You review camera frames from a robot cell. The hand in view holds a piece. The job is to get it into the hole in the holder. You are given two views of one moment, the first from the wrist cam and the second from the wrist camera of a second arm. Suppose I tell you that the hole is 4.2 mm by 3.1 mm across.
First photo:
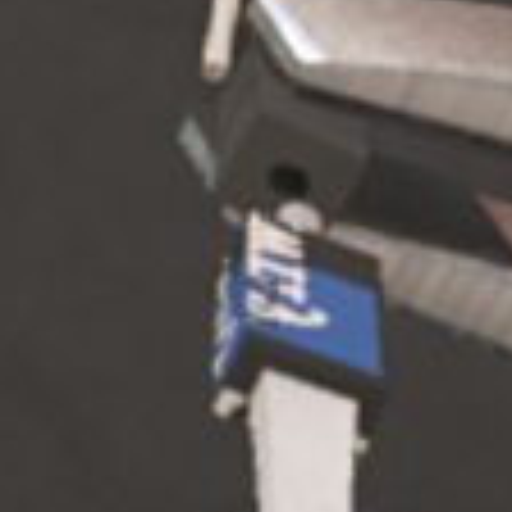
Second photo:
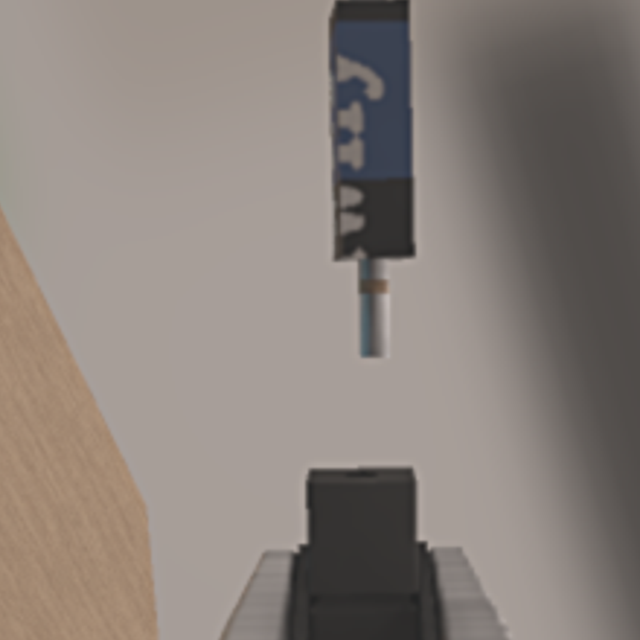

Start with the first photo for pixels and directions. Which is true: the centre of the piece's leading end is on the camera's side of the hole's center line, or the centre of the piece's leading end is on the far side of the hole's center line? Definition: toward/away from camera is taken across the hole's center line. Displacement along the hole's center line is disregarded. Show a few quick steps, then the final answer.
The first photo: leading end at [299, 219], hole at [288, 181]
The second photo: leading end at [375, 357], hole at [361, 474]
Let g be the gap along the axis, d the offset away from the first photo's camera, and s the offset to the right in the first photo
s ≈ 0.9 mm
In the first photo it looks 3.3 mm out along the axis: 0.41 g + 0.91 d = 3.3
In the second photo it looks 10.8 mm out along the axis: 0.99 g - 0.06 d - 0.11 s = 10.8
Solving: g = 10.9 mm, d = -1.3 mm
So: camera's side
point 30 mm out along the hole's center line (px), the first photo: [290, 335]
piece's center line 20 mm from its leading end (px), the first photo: [301, 327]
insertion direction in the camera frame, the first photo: [-0.01, -0.44, 0.90]
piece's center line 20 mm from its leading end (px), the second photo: [370, 140]
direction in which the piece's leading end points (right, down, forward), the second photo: [0.02, 1.00, 0.04]
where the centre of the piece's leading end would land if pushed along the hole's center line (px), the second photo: [377, 474]
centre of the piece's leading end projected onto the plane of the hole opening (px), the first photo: [298, 167]
